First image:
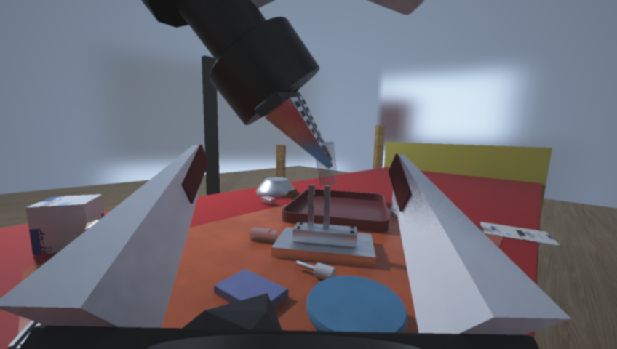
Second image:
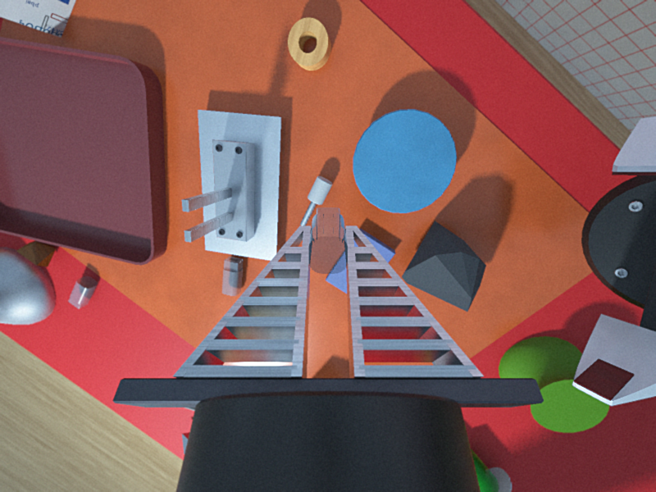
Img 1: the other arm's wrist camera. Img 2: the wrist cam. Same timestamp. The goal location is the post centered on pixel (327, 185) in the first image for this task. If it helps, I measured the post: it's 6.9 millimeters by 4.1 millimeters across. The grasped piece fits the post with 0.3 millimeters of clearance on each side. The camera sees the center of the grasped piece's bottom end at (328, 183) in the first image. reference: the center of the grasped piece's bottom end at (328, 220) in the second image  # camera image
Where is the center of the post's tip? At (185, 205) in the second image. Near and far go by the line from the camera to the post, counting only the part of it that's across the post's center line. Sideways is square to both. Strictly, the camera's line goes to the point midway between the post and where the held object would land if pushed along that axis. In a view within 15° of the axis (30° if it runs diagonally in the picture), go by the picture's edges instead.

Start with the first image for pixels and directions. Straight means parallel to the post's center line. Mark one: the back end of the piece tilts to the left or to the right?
left

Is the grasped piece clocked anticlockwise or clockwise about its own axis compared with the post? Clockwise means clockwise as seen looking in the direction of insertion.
Anticlockwise

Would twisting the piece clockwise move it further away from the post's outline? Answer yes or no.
No

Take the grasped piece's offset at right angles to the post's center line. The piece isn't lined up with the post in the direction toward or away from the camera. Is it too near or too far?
Too near

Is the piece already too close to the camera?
Yes

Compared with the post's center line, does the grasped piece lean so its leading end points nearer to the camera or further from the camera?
Further
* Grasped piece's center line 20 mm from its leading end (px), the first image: (325, 159)
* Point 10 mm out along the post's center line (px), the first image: (327, 177)
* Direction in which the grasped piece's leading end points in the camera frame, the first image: [0.13, 0.95, 0.30]
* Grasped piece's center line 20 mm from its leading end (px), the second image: (328, 239)
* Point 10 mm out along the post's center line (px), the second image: (173, 209)
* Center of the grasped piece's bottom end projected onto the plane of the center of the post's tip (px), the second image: (334, 211)
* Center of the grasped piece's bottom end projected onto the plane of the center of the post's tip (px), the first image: (327, 205)

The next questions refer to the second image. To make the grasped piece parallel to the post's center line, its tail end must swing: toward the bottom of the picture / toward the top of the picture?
Up

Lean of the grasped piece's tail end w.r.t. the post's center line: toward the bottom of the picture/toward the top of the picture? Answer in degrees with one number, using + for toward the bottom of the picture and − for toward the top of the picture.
11.3
